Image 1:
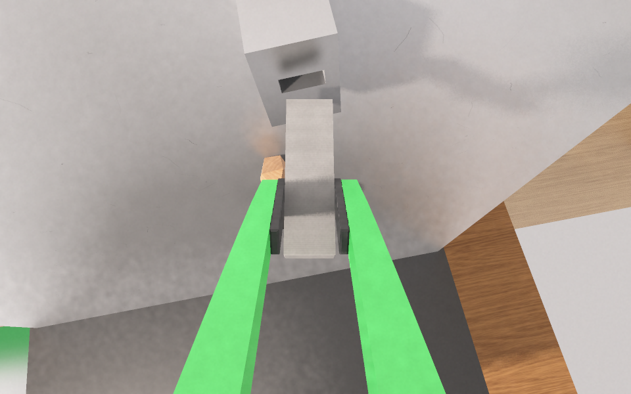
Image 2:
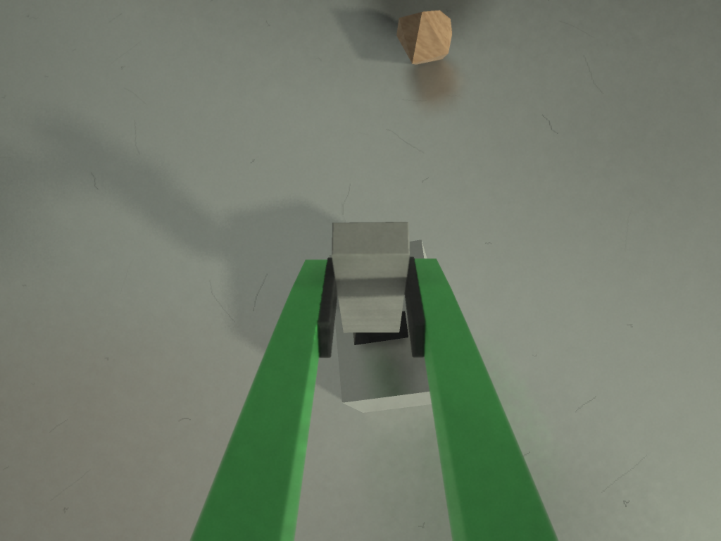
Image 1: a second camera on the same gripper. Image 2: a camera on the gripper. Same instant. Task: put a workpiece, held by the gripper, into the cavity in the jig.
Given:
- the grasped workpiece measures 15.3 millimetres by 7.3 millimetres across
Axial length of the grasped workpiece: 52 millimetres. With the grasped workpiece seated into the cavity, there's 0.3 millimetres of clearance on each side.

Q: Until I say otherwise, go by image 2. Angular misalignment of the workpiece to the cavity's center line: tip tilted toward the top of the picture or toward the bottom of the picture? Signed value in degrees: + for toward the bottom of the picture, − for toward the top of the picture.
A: 4
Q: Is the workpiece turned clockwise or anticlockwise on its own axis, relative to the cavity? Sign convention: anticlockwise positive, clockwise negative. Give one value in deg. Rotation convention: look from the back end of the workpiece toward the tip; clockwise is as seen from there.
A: -5
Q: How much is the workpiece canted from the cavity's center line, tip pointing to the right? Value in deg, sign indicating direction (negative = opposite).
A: -11
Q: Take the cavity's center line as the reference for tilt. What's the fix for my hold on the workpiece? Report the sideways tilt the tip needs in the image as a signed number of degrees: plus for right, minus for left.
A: 11°
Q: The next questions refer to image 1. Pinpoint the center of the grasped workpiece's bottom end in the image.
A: [309, 104]
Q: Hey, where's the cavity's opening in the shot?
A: [302, 82]
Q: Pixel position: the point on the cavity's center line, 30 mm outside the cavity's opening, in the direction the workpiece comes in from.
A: [319, 158]
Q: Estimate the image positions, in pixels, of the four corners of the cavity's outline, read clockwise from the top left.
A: [278, 80], [324, 69], [325, 83], [281, 93]
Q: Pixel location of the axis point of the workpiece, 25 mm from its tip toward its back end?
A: [309, 173]
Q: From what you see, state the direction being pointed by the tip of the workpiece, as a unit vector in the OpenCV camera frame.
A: [0.00, -0.96, 0.29]
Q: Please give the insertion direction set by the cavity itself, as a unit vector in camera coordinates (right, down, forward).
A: [-0.18, -0.92, 0.35]
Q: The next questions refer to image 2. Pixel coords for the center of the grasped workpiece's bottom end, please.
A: [371, 320]
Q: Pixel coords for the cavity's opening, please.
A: [379, 328]
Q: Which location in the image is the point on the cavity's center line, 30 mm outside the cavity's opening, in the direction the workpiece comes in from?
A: [358, 300]
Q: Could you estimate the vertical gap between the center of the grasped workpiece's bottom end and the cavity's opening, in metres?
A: 0.009 m
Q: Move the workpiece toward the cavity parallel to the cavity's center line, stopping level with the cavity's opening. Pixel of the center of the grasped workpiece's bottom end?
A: [377, 327]
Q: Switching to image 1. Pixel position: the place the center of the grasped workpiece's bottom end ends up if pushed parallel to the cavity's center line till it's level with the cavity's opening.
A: [304, 82]
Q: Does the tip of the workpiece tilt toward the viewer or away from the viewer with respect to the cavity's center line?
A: toward
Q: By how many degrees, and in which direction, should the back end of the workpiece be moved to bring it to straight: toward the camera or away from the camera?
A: 3°, toward the camera
